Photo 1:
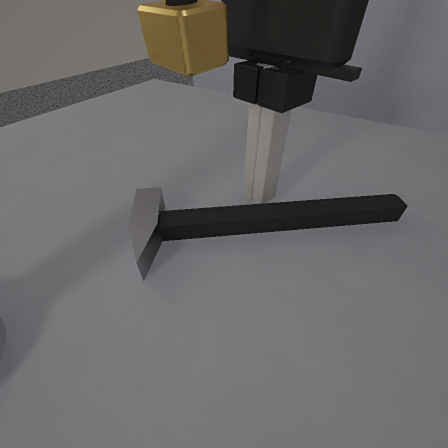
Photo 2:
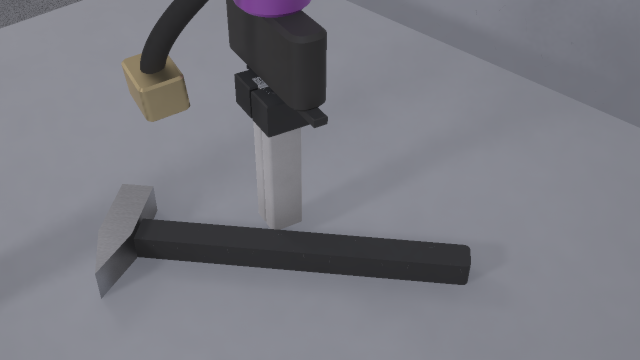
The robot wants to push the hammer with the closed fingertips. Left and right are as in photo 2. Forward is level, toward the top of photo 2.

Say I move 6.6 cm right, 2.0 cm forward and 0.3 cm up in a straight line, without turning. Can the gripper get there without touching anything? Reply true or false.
true
